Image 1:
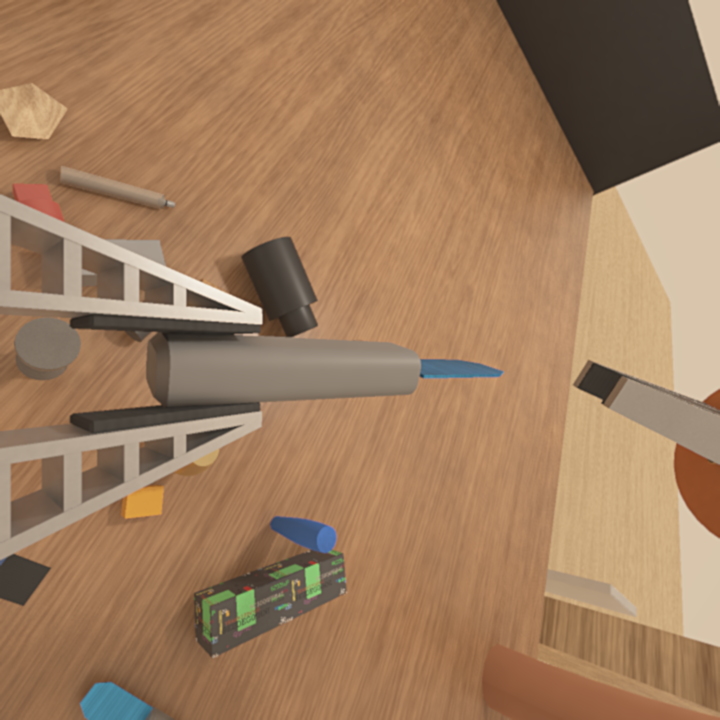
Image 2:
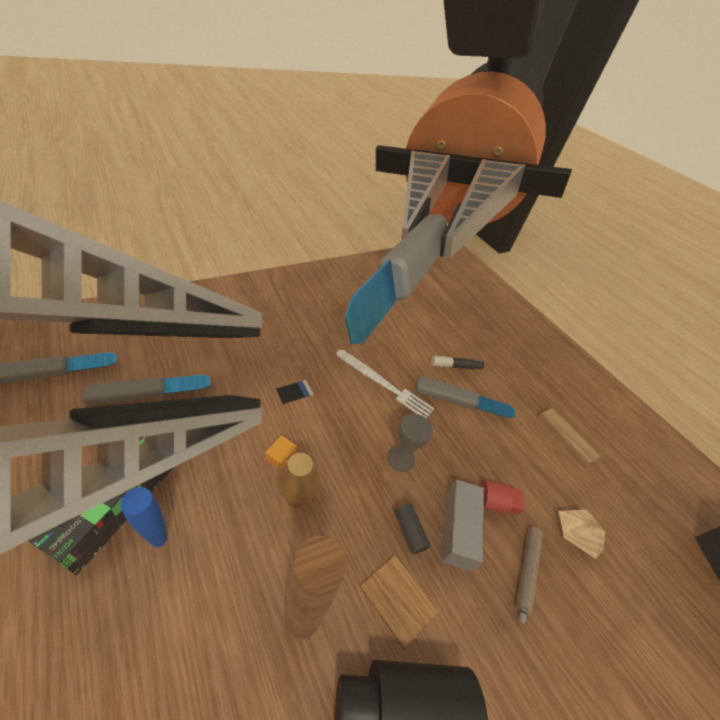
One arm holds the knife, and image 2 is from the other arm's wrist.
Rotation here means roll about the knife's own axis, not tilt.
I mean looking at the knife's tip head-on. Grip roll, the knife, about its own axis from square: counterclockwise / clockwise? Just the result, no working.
Counterclockwise
